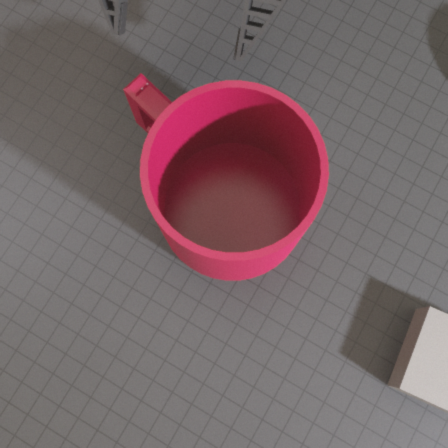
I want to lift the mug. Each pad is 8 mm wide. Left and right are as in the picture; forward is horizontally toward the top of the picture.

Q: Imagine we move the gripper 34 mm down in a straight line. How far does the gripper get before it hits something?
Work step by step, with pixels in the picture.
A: Path of the gripper's tip: (178, 46) to (182, 76)
Height above the table: 48 mm to 14 mm
Nothing is in the way.
Answer: All the way
